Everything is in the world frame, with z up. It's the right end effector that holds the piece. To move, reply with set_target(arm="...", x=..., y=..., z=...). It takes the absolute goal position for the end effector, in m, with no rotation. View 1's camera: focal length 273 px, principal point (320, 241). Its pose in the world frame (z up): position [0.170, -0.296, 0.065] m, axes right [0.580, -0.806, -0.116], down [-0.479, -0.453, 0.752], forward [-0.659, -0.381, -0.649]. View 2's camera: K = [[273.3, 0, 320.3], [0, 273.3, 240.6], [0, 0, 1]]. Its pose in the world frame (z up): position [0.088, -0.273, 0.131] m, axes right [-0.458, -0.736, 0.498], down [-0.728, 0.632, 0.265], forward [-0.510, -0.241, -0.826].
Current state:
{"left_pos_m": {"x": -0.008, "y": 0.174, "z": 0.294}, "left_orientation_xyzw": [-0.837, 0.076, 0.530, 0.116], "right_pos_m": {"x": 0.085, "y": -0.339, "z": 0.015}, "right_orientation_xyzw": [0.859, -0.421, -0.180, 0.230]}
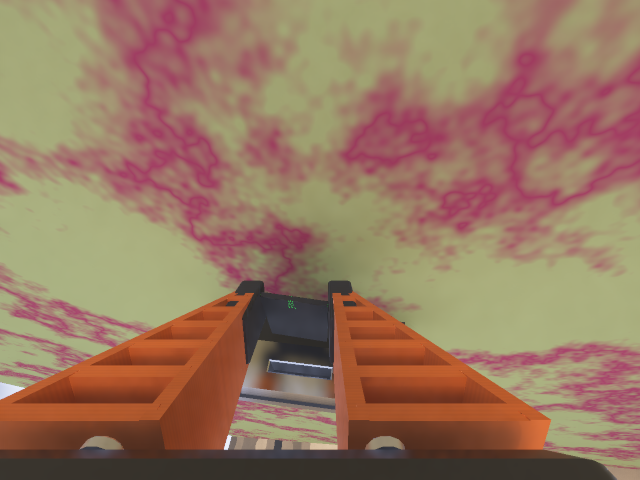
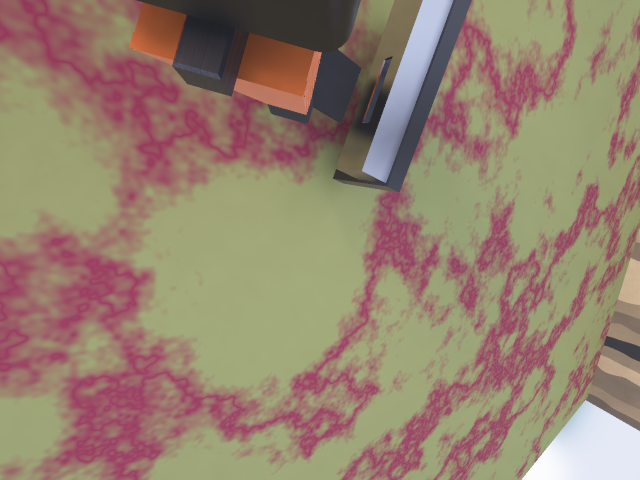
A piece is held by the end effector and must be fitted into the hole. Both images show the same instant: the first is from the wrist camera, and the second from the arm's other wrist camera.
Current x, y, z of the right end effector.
{"x": 0.085, "y": -0.339, "z": 0.015}
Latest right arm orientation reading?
[0.859, -0.421, -0.180, 0.230]
